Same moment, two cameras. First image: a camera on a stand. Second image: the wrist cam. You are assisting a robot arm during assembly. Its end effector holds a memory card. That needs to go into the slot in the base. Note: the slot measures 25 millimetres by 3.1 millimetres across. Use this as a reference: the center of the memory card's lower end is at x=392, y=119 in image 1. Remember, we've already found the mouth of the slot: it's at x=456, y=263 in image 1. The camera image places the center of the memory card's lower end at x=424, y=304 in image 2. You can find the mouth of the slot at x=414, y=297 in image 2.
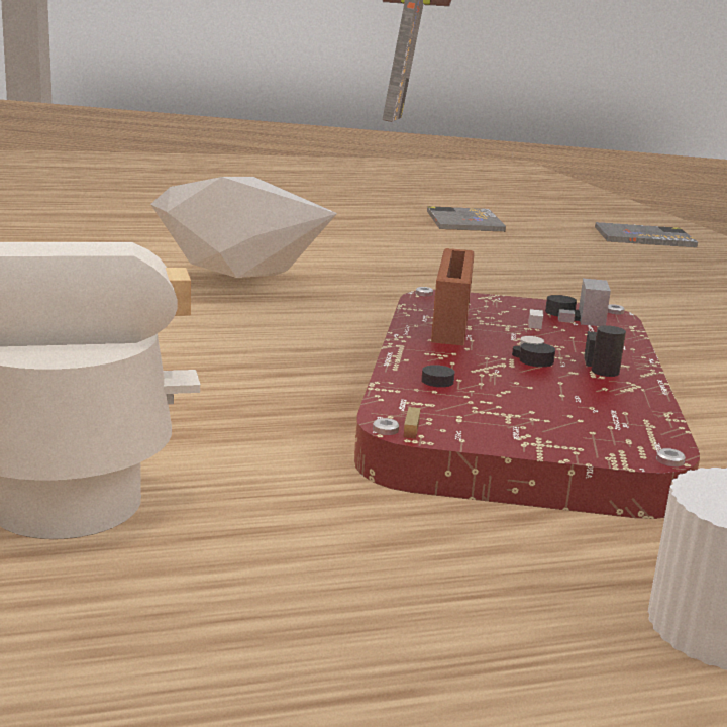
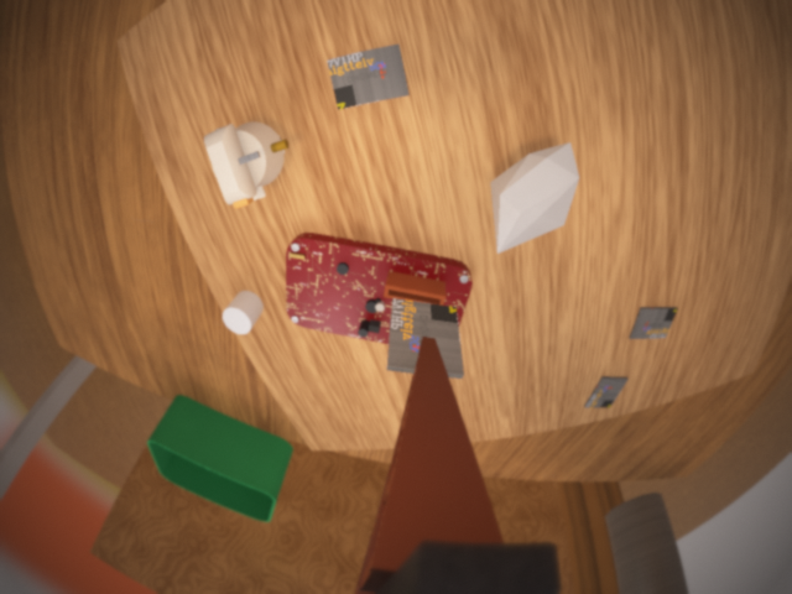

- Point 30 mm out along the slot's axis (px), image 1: x=469, y=123
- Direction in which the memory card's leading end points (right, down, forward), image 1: [-0.19, 0.94, 0.28]
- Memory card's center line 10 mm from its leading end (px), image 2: x=424, y=323
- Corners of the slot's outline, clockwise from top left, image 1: x=452, y=250, x=465, y=251, x=461, y=278, x=446, y=277

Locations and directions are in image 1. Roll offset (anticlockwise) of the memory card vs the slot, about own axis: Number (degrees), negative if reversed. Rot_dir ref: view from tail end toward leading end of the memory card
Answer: 0.5
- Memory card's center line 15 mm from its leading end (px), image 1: x=406, y=46
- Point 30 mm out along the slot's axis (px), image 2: x=410, y=337
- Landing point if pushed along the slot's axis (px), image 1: x=382, y=254

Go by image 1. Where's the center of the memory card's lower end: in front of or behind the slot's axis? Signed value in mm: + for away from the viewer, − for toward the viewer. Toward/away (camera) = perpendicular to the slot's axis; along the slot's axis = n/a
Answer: 3.1

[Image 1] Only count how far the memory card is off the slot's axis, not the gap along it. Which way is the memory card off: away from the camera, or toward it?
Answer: away

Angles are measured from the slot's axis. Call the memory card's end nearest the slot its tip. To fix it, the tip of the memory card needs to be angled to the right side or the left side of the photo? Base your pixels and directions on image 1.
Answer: It needs to be angled to the right side.

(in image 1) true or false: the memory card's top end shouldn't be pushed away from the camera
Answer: true

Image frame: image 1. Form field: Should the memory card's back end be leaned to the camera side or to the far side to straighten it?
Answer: The back end should be leaned 3.5° to the camera side.
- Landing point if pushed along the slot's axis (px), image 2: x=426, y=267
